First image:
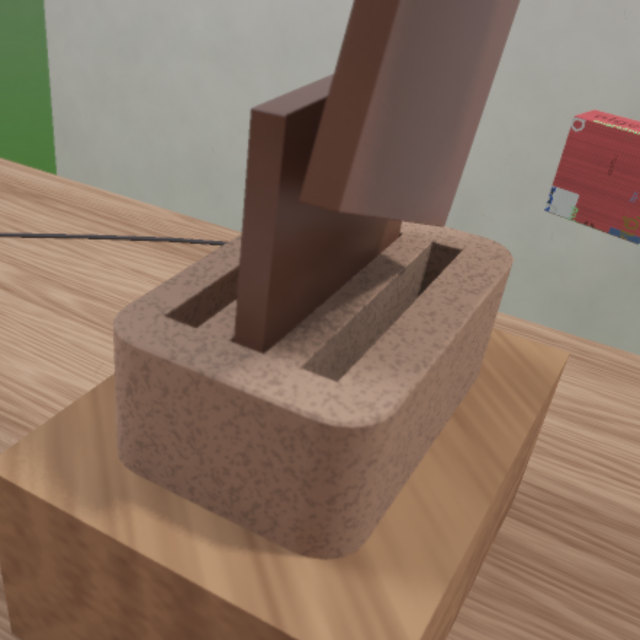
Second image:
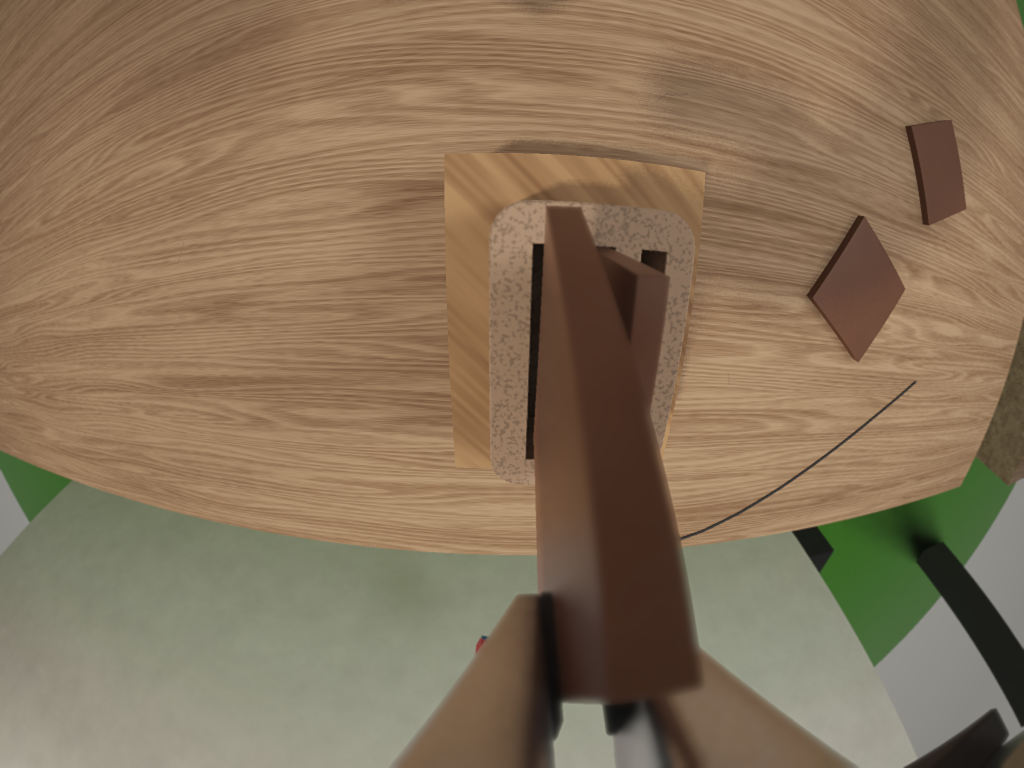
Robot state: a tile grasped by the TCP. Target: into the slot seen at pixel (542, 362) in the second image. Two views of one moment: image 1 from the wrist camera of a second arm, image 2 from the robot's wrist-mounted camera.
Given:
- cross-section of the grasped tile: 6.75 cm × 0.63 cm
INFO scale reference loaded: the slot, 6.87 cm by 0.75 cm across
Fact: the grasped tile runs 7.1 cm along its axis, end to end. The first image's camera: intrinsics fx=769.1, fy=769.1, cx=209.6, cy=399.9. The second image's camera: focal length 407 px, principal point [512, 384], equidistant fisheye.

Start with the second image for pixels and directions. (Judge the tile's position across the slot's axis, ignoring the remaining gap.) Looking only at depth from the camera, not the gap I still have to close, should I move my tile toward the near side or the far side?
Toward the far side.
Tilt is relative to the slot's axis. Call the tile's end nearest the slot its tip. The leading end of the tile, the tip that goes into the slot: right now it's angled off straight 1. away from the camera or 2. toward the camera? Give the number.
2
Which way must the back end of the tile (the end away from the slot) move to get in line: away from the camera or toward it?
Toward it
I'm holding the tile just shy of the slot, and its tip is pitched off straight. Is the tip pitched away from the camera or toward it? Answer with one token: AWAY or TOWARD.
TOWARD
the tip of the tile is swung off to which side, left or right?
right
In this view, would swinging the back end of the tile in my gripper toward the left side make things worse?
Yes
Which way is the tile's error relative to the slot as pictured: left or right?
Right
